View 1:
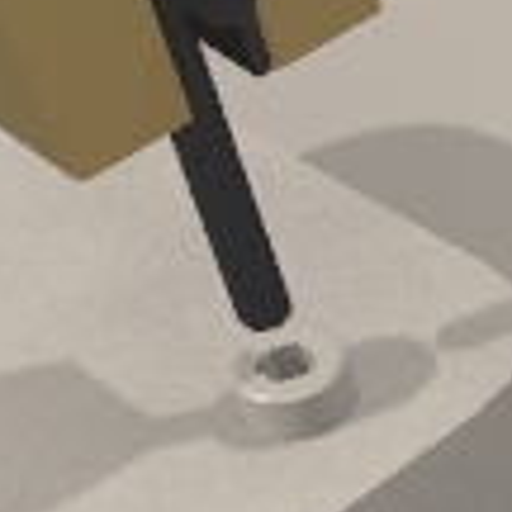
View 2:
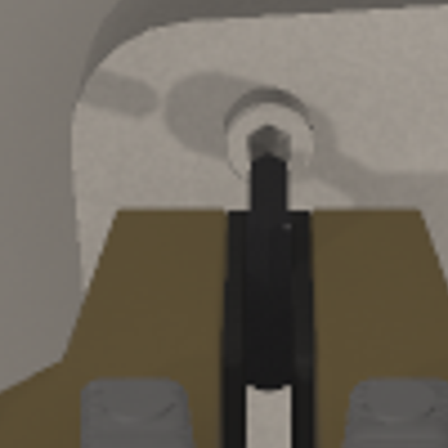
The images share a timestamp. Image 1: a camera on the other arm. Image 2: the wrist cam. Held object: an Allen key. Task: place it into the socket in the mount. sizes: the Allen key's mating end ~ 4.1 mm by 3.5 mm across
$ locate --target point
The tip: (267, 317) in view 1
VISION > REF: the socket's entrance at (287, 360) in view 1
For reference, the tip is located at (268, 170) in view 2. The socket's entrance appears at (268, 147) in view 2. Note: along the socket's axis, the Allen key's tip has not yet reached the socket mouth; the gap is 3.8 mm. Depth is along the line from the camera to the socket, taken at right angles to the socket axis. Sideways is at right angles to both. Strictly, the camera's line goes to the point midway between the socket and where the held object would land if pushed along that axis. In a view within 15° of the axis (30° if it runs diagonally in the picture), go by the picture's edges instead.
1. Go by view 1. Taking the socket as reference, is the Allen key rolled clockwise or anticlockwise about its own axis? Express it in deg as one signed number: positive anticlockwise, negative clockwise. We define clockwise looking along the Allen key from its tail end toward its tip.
-4
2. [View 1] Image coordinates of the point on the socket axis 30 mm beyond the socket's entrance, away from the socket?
(164, 21)
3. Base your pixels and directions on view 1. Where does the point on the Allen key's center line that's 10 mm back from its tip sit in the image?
(227, 209)
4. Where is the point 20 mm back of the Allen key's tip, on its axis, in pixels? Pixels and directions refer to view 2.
(268, 274)
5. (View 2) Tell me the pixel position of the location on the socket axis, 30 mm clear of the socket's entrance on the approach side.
(268, 304)
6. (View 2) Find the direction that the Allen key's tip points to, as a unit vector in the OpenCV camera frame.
[0.00, -0.21, 0.98]
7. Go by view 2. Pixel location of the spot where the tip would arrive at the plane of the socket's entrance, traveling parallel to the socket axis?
(268, 153)
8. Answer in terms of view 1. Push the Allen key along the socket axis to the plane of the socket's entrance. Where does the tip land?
(281, 357)
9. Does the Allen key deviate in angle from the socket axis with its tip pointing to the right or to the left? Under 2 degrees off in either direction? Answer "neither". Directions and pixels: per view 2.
neither
